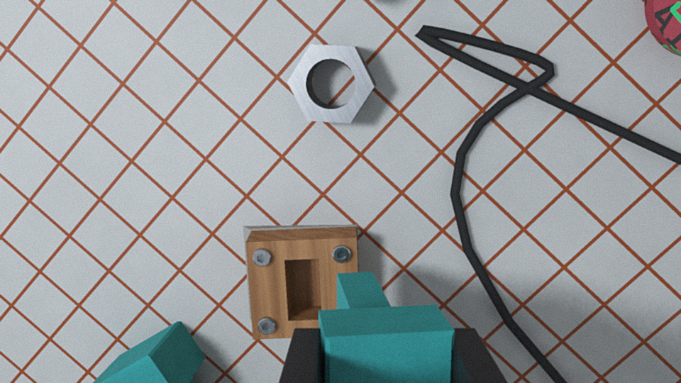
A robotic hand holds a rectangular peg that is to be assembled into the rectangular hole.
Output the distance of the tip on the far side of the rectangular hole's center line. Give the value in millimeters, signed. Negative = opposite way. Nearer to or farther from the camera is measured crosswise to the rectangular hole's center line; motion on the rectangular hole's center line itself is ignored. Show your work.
Tip at x=354, y=304, rectangular hole at x=303, y=290
Gap along the axis ≈ 14.6 mm
Pushed straight in, it lands at x=353, y=288
Its miss has a component of 3.8 px toward the camera
Scale that way ≈ 2.66 px/mm
Offset = 3.8 / 2.66 = 1.4 mm
Final answer: -1.4

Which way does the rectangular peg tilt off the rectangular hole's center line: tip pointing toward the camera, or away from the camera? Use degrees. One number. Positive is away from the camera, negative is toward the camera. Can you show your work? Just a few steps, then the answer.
Tip at x=354, y=304
50 mm back along its center line: x=381, y=373
If it were straight, that would be at x=358, y=375
The difference has a component of 2.7 px toward the camera
At about 3.53 px/mm, that's 2.7 / 3.53 = 0.8 mm
Its rear end leans asin(0.8 / 50) = 1° that way, so its tip points away from the camera
Final answer: 1

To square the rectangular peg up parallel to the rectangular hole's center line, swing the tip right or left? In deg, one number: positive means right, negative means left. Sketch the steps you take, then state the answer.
Tip at x=354, y=304
50 mm back along its center line: x=381, y=373
If it were straight, that would be at x=358, y=375
The difference has a component of 23.2 px right
At about 3.83 px/mm, that's 23.2 / 3.83 = 6.1 mm
Its rear end leans asin(6.1 / 50) = 7° that way, so its tip points left
Final answer: 7
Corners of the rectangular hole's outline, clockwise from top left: x=284, y=260, x=318, y=258, x=321, y=319, x=288, y=320
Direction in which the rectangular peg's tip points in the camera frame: [-0.12, -0.20, 0.97]
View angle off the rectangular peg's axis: 23 degrees
